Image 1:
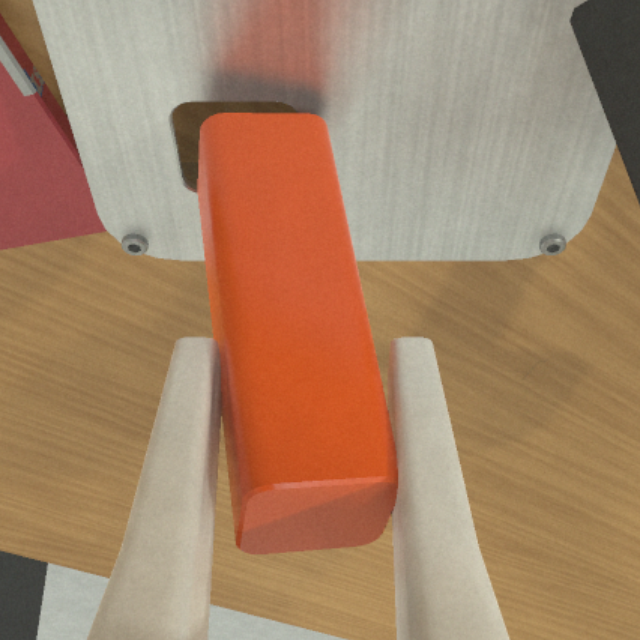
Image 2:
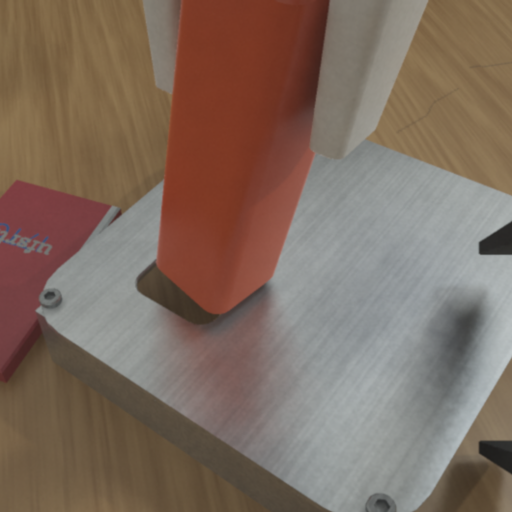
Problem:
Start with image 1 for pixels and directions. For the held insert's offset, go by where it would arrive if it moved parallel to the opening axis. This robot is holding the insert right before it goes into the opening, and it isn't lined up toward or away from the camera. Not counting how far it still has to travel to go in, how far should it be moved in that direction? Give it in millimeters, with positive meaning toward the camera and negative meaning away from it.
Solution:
-3 mm
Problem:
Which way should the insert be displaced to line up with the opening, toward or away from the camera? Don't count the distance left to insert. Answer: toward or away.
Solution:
away
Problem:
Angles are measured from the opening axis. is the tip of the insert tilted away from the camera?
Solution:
yes
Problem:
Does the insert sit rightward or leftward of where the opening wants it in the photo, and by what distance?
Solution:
Rightward, 4 mm
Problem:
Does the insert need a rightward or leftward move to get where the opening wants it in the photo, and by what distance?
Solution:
Leftward, 4 mm
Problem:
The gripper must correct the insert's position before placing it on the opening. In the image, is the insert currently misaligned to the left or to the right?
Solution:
To the right
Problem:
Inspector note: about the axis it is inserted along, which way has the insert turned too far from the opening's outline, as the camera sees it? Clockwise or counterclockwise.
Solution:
clockwise
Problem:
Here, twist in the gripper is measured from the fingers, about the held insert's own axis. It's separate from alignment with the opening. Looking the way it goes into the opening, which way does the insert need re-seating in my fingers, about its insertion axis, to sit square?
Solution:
Counterclockwise
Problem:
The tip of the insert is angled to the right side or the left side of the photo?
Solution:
It is angled to the left side.
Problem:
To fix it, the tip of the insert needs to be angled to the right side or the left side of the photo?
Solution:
It needs to be angled to the right side.
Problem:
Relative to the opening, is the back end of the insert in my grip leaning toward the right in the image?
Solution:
Yes
